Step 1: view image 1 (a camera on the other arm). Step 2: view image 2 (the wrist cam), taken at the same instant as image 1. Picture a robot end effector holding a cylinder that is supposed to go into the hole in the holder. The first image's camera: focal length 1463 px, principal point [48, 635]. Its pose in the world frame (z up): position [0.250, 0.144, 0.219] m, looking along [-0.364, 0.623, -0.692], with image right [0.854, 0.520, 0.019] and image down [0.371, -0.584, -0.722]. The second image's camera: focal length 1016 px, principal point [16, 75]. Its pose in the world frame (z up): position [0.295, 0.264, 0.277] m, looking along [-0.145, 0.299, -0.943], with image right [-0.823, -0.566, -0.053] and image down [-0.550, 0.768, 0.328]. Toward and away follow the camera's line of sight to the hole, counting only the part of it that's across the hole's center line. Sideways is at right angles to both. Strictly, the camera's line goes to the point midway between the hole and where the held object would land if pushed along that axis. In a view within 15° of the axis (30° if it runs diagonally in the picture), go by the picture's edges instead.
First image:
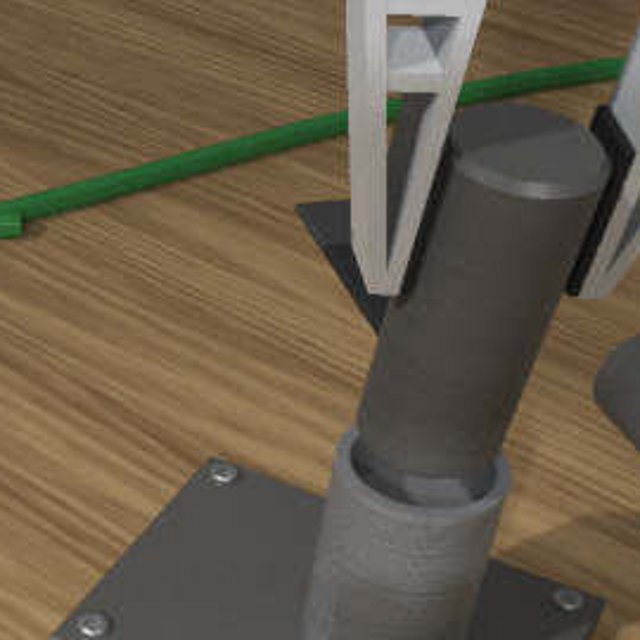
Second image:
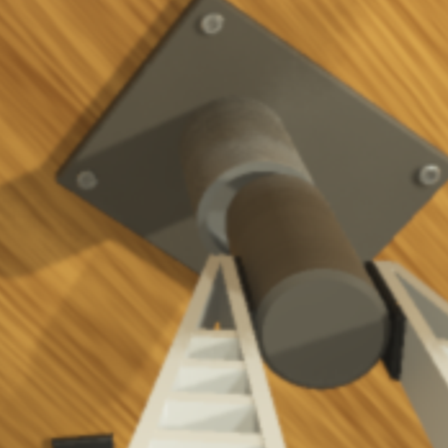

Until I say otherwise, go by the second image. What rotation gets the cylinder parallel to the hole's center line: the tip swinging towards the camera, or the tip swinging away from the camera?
Towards
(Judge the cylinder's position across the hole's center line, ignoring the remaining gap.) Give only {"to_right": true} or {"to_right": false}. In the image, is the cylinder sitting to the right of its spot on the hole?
{"to_right": true}
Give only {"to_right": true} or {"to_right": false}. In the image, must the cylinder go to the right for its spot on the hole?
{"to_right": false}
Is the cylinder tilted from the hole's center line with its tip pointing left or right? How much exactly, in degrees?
Right, 0.2°
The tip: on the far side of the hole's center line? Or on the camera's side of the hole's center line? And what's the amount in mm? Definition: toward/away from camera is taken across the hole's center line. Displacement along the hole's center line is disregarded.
Camera's side, 2 mm
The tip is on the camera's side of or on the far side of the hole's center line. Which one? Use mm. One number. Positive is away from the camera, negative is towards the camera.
-2
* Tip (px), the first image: [425, 435]
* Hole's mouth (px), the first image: [422, 462]
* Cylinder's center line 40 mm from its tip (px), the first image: [513, 181]
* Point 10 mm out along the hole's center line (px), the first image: [436, 405]
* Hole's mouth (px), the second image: [260, 218]
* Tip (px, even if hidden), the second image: [277, 221]
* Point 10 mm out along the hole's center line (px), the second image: [269, 242]
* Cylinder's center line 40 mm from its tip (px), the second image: [316, 317]
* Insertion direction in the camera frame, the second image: [0.05, -0.33, 0.94]
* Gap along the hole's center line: 7 mm
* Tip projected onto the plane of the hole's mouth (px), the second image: [270, 204]
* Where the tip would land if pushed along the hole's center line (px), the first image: [416, 476]
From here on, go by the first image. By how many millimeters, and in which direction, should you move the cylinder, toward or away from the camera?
4 mm away from the camera
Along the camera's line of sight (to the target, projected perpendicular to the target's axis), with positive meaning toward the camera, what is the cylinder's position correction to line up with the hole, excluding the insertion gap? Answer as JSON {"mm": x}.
{"mm": -4}
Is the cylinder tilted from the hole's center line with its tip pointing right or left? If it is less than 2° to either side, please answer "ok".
Left
